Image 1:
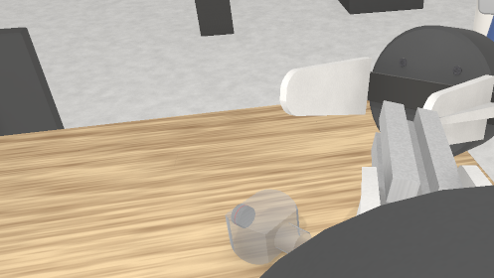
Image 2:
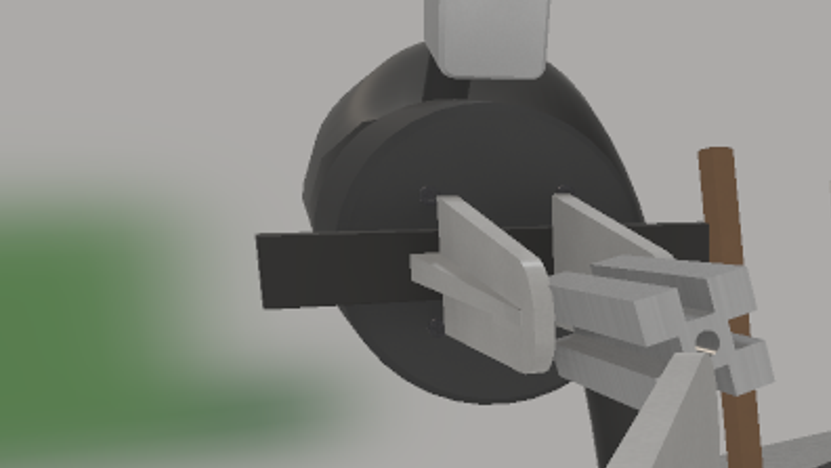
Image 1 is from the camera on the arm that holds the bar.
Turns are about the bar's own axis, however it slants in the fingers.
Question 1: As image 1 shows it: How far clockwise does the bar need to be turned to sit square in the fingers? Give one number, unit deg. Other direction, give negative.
-13
